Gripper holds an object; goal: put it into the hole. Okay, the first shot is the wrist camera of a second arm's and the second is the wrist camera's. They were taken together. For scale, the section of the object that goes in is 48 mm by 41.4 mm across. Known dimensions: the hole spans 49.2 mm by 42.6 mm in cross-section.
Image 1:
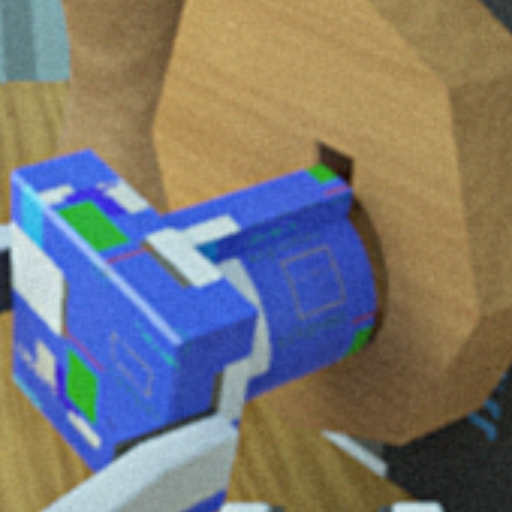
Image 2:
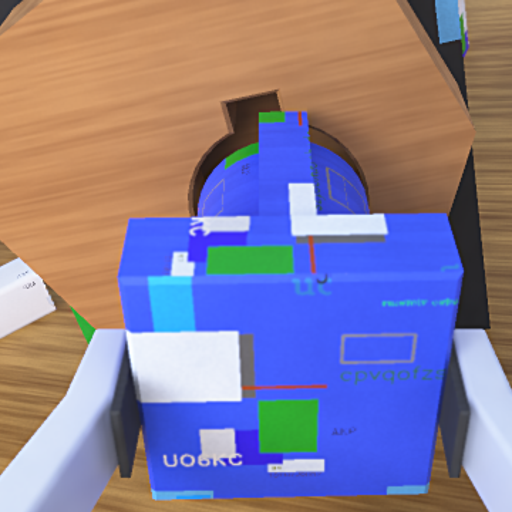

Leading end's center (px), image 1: (314, 275)
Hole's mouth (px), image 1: (324, 265)
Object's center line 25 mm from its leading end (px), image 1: (231, 307)
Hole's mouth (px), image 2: (278, 205)
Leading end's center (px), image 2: (283, 215)
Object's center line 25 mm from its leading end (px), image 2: (285, 277)
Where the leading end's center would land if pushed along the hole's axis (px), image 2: (283, 208)
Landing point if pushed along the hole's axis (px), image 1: (326, 271)
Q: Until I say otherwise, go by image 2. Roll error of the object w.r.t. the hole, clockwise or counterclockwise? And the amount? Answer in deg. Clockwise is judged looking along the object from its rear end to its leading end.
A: Clockwise, 13°
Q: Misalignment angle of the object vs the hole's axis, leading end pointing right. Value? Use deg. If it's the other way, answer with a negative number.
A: -1
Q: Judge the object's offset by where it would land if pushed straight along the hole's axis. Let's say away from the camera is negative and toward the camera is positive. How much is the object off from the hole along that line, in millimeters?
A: -0.9 mm
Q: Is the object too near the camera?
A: No
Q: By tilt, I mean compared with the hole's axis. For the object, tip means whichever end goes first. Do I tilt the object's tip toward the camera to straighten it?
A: No.
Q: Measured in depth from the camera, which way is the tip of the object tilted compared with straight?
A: Toward the camera
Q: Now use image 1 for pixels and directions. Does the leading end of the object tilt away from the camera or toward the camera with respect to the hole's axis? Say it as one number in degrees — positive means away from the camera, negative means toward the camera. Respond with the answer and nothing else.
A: -1
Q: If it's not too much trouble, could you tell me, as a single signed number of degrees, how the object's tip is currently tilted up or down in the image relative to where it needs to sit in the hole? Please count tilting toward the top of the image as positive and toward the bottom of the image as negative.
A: +3°
